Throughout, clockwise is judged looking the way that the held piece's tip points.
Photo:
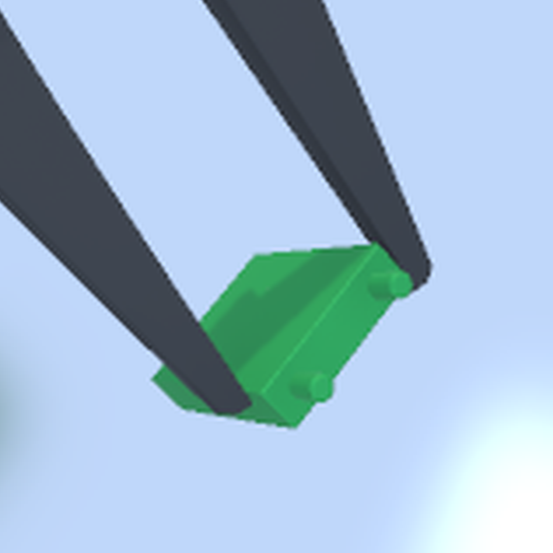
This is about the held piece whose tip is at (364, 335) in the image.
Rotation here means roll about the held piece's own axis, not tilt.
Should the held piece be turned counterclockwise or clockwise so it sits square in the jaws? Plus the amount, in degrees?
counterclockwise, 15°
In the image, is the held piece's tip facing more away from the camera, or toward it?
toward
